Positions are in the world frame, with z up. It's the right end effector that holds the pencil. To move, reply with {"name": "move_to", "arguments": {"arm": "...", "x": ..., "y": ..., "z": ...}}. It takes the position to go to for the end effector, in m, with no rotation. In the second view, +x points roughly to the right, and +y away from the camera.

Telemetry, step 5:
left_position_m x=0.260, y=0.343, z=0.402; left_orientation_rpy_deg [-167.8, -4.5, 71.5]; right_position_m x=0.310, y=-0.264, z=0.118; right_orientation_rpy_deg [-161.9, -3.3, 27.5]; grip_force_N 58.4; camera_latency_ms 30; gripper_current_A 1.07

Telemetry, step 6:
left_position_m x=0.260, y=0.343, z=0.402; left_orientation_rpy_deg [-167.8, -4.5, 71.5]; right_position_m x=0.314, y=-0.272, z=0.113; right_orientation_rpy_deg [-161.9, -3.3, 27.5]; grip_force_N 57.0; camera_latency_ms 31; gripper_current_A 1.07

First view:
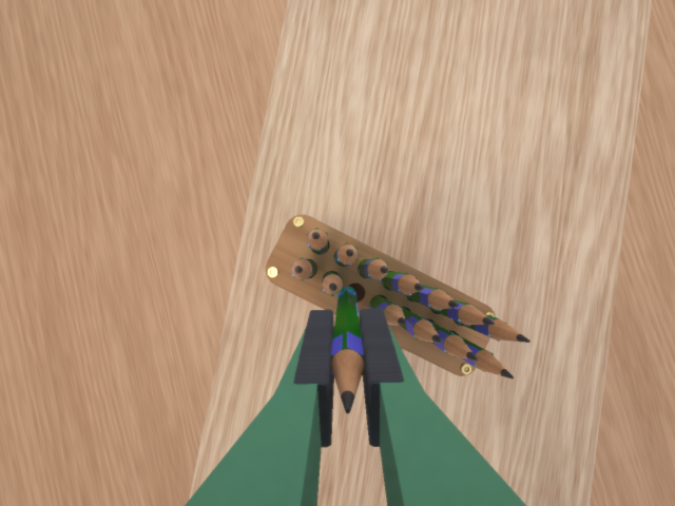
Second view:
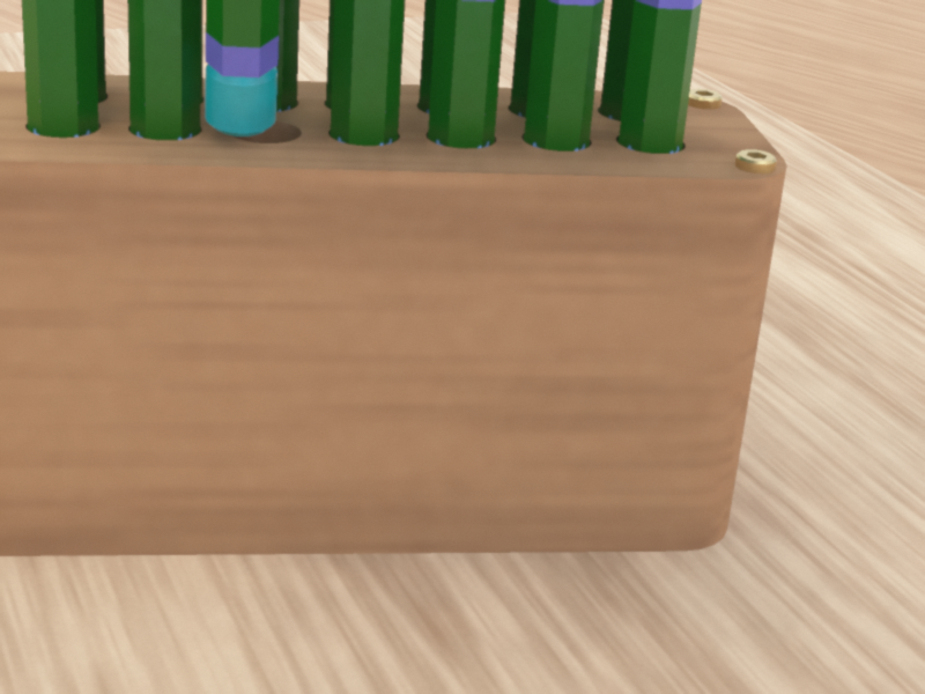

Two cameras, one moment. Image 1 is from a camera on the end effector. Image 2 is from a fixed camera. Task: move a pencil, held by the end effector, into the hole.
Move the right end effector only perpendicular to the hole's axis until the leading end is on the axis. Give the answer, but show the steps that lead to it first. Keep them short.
Now at x=0.314, y=-0.272, z=0.113
Move by x=0.004, y=0.003, z=0.000
x: 0.314 + 0.004 = 0.318
y: -0.272 + 0.003 = -0.269
z: 0.113 + 0.000 = 0.113
Answer: {"name": "move_to", "arguments": {"arm": "right", "x": 0.318, "y": -0.269, "z": 0.113}}
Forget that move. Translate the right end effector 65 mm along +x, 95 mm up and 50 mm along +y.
{"name": "move_to", "arguments": {"arm": "right", "x": 0.379, "y": -0.222, "z": 0.208}}
